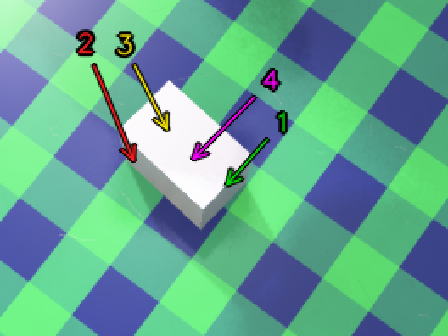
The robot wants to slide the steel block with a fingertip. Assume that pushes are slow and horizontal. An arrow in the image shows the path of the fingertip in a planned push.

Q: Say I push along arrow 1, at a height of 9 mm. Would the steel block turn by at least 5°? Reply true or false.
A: true
